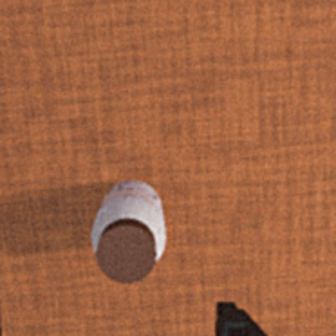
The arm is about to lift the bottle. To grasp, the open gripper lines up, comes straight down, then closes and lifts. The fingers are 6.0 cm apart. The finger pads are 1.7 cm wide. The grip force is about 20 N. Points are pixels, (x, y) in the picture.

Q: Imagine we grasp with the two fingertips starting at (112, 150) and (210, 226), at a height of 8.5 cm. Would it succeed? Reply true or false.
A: false
